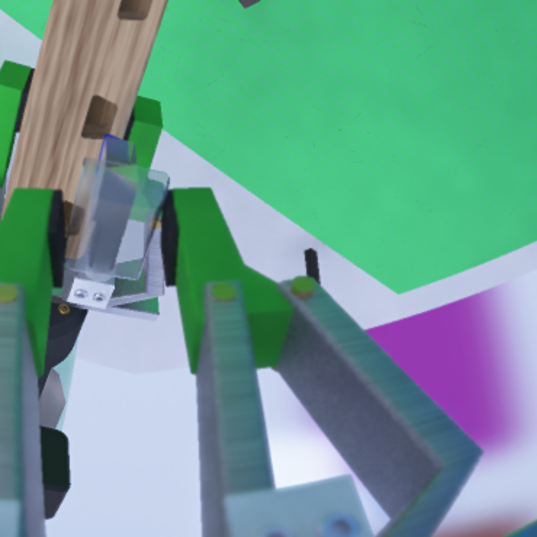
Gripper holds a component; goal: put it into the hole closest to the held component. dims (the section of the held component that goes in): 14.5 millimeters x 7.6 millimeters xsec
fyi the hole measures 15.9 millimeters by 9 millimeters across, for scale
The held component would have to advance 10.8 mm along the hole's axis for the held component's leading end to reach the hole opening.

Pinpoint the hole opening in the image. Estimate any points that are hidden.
(99, 119)
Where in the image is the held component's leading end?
(112, 152)
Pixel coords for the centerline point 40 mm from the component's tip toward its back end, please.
(113, 233)
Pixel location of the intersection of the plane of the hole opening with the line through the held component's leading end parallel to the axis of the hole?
(111, 136)
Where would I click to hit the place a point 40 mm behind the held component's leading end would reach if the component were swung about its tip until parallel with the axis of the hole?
(114, 231)
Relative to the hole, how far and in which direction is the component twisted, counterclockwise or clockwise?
It's twisted 3° counterclockwise.
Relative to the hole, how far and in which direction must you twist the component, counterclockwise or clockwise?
Twist it 3° clockwise.
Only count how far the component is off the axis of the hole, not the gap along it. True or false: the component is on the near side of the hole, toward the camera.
False
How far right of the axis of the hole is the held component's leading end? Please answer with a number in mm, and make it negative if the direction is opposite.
4
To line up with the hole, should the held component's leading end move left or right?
Left
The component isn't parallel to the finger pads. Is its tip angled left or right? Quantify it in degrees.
0°
